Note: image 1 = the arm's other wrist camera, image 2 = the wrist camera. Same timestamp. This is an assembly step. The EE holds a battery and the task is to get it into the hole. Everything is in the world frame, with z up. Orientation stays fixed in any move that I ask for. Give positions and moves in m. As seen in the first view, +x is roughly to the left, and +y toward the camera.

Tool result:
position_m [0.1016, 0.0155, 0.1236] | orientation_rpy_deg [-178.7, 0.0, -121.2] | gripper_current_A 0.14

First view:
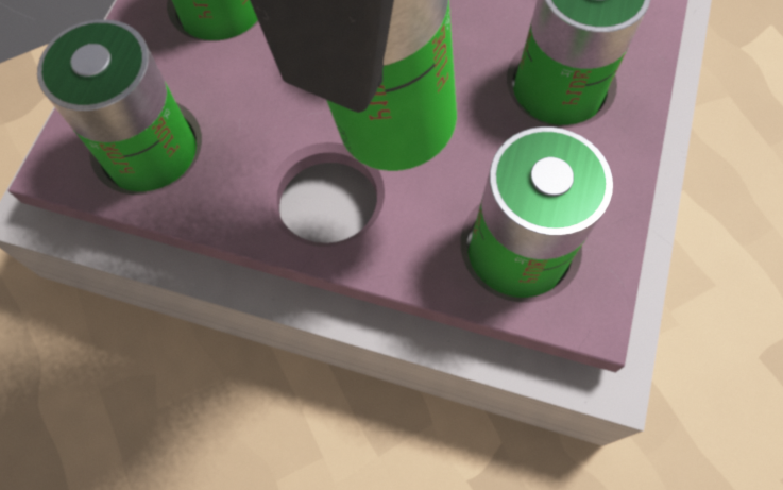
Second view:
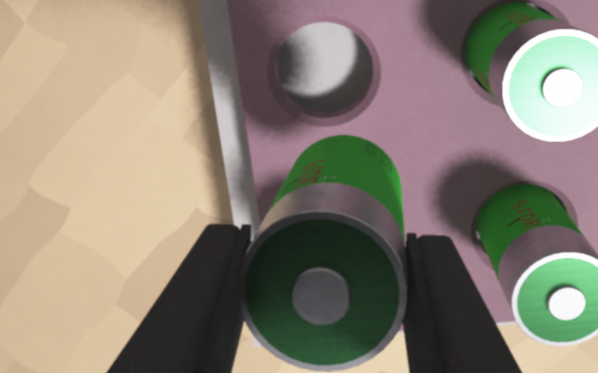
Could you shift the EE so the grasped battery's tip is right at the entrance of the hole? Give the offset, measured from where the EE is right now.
[0.0189, -0.0035, -0.0381]
